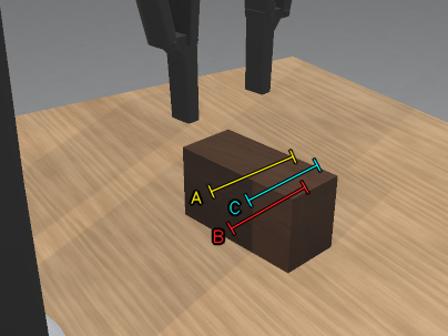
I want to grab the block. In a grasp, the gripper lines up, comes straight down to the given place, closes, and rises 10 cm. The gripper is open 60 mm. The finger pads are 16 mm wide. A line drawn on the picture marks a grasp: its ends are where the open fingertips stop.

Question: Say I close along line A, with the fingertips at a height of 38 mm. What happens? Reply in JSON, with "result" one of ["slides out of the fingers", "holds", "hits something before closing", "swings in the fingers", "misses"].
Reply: {"result": "holds"}
